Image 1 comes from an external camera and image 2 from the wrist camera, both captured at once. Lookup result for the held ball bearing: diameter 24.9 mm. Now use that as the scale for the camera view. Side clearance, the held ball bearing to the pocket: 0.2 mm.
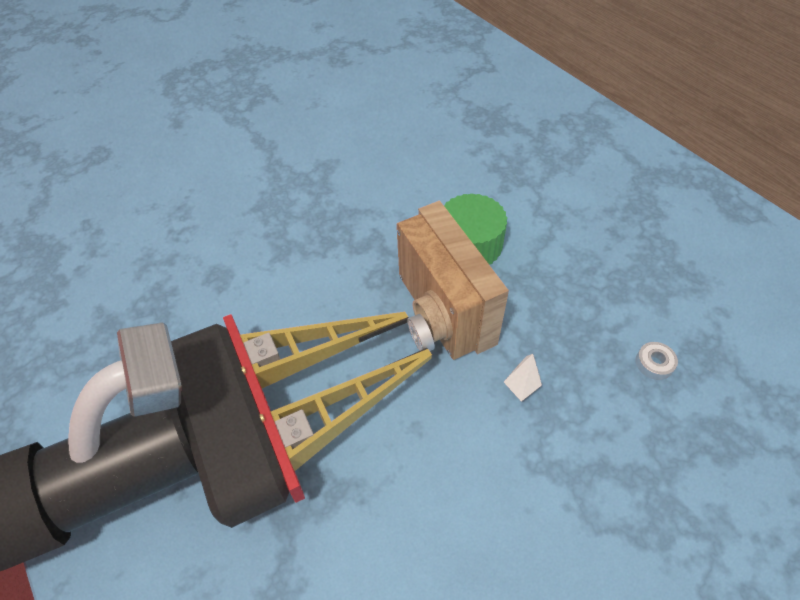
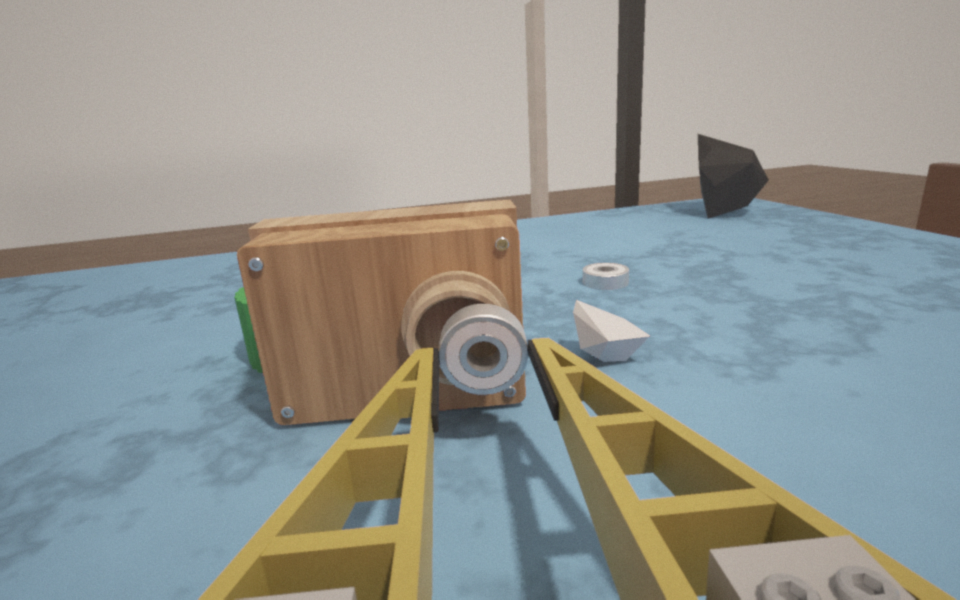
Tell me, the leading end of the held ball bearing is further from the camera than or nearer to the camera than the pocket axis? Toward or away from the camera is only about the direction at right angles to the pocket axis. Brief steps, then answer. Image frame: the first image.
The first image: leading end at (426, 331), pocket at (423, 321)
The second image: leading end at (482, 343), pocket at (458, 339)
Let g be the gap along the axis, d the offset away from the first image's camera, and s the offset downward in the first image
s ≈ 6.7 mm
In the first image it looks 0.8 mm out along the axis: 0.97 g + 0.25 d = 0.8
In the second image it looks 1.8 mm out along the axis: 0.41 g + 0.8 d + 0.44 s = 1.8
Solving: g = 1.4 mm, d = -2.1 mm
Answer: Nearer

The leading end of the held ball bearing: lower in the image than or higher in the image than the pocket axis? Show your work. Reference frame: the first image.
Leading end at (426, 331), pocket at (423, 321)
Gap along the axis ≈ 1.5 mm
Pushed straight in, it lands at (428, 330)
Its miss has a component of 10.4 px toward the bottom of the picture
Scale that way ≈ 1.54 px/mm
Offset = 10.4 / 1.54 = 6.8 mm
Answer: Lower

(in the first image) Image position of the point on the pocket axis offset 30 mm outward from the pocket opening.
(381, 339)

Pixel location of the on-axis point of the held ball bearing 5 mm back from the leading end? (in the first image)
(419, 334)

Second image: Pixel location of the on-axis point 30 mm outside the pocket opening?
(462, 390)

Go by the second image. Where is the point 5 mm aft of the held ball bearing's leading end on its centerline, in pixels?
(483, 351)

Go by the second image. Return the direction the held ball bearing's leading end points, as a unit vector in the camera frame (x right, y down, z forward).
[-0.01, -0.37, 0.93]

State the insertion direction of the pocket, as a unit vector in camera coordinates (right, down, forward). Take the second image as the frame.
[-0.06, -0.33, 0.94]

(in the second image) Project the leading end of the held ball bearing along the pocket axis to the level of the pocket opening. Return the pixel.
(482, 341)

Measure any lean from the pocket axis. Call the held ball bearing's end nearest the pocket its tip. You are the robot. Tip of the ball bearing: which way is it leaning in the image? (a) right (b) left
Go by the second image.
a
